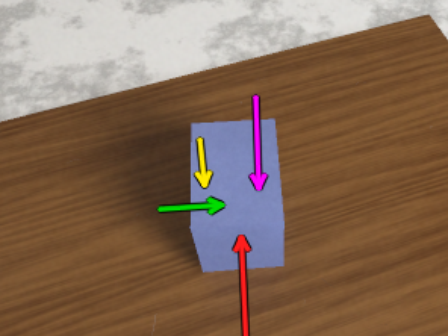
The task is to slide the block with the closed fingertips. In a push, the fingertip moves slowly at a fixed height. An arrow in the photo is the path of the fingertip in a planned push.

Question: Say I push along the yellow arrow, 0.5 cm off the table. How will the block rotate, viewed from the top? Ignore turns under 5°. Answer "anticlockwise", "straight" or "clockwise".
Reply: anticlockwise
